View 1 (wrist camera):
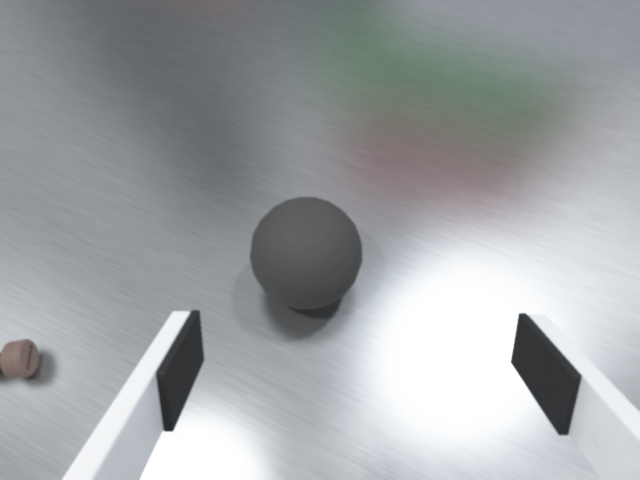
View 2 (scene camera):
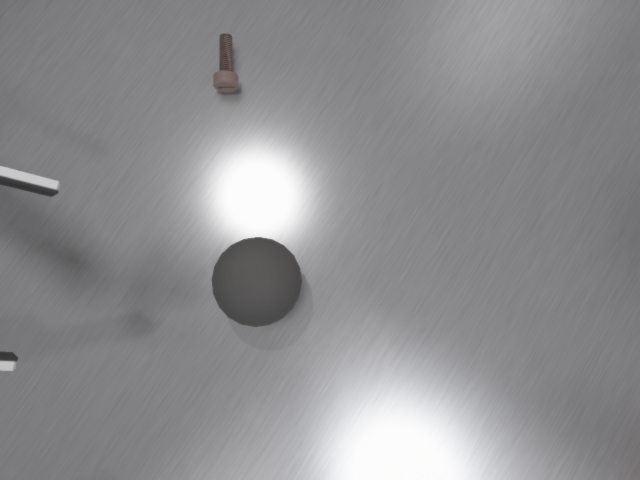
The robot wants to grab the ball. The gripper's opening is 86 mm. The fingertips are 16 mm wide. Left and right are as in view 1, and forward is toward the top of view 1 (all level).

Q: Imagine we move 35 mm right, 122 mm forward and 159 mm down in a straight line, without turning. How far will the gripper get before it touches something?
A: About 130 mm
